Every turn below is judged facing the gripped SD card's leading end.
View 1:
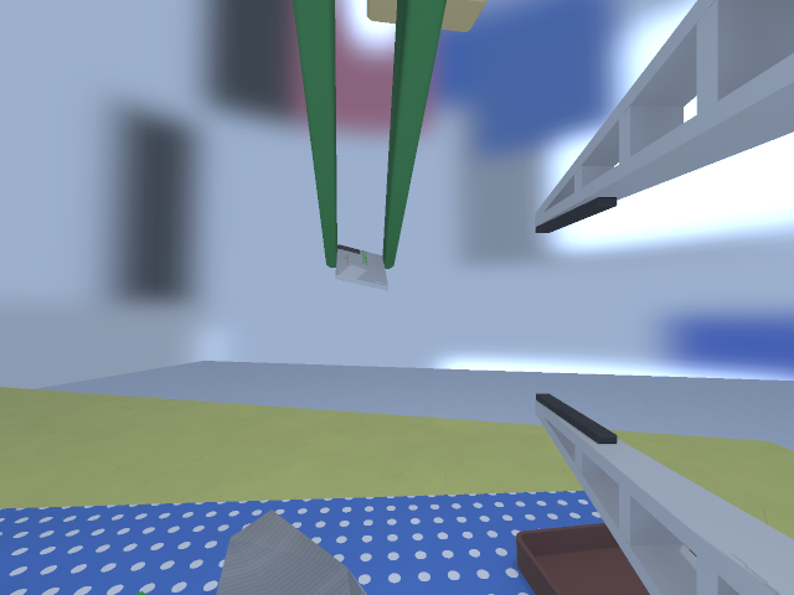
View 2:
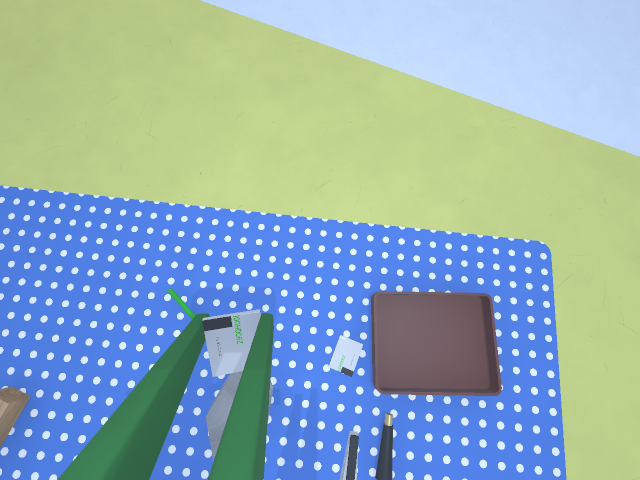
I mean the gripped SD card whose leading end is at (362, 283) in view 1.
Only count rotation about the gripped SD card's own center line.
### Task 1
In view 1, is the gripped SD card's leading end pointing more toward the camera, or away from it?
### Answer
Toward

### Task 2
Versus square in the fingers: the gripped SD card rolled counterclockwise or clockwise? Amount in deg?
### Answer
Clockwise, 14 deg

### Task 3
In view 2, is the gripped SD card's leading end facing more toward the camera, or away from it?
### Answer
Away
